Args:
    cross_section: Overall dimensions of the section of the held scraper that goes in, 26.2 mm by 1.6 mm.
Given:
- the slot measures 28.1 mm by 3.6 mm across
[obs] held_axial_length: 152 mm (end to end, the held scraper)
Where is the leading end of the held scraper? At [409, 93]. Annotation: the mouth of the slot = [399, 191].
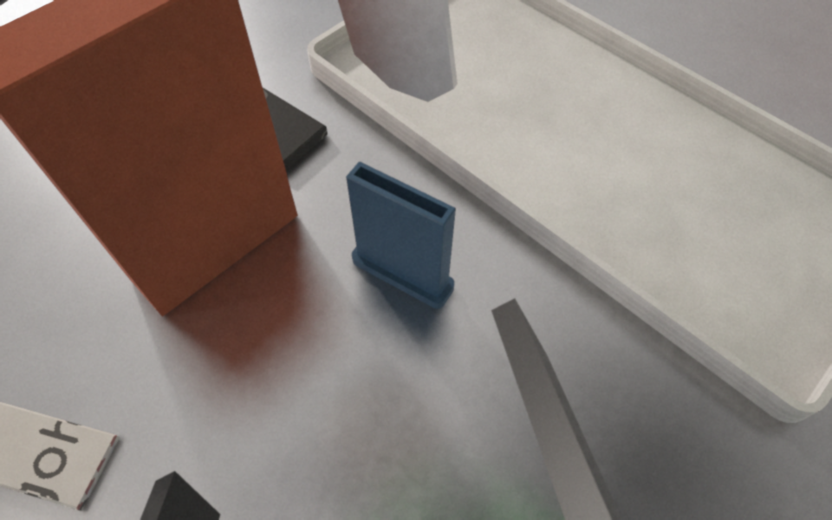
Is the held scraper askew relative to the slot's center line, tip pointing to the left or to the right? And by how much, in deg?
8 degrees right
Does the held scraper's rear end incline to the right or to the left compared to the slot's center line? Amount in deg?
8 degrees left
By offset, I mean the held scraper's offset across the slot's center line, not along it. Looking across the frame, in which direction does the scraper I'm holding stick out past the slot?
To the right.
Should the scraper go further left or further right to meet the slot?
left
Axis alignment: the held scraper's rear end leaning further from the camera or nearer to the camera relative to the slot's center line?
nearer
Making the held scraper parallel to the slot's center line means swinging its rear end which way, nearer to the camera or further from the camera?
further
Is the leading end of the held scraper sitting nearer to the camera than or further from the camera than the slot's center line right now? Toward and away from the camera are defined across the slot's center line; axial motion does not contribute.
further
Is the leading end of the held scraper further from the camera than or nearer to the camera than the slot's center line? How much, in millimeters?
4.9 mm further
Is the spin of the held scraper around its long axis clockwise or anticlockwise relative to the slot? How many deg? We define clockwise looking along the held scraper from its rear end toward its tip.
0 degrees
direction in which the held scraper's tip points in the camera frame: [0.14, 0.46, 0.87]
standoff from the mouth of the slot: 30.6 mm
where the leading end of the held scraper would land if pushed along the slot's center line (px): [410, 177]
